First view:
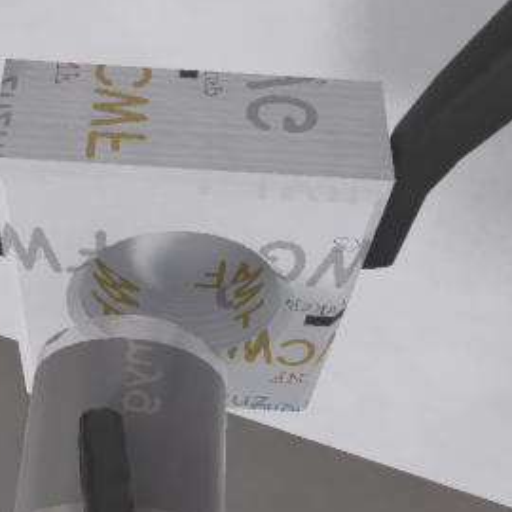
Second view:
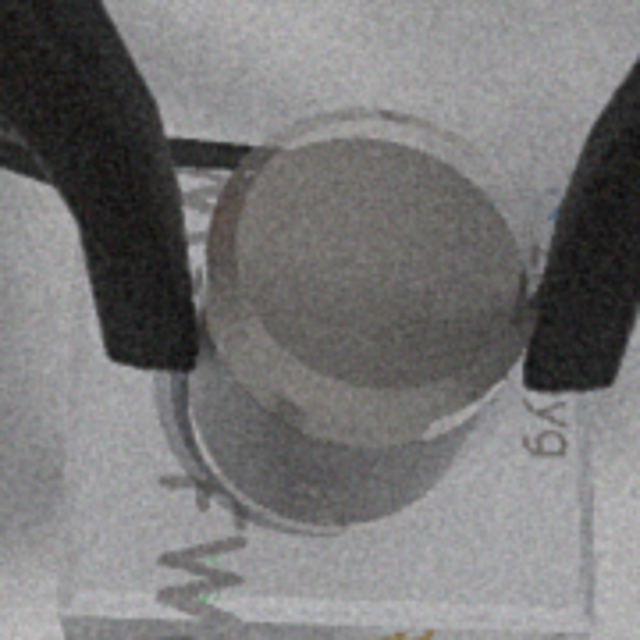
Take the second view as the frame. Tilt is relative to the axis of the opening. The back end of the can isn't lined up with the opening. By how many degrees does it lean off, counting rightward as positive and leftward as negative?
+2°
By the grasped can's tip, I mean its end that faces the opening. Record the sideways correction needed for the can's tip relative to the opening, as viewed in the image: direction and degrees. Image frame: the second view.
Right, 2°
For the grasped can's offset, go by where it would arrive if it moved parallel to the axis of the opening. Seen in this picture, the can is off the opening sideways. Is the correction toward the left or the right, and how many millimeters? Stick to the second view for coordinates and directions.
Toward the left, 1.4 mm
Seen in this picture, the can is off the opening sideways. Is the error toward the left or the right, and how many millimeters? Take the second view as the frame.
Toward the right, 1.4 mm
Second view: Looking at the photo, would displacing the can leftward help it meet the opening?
Yes
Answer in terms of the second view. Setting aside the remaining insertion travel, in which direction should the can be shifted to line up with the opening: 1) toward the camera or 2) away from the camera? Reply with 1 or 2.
2
